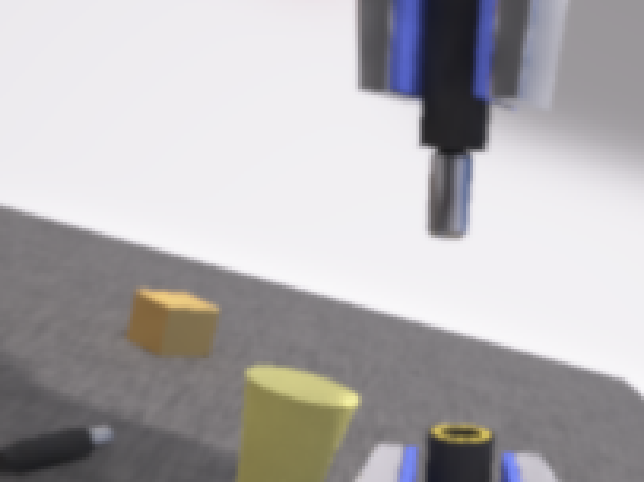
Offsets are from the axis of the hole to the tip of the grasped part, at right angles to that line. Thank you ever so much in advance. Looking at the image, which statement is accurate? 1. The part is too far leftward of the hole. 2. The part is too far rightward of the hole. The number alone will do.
1
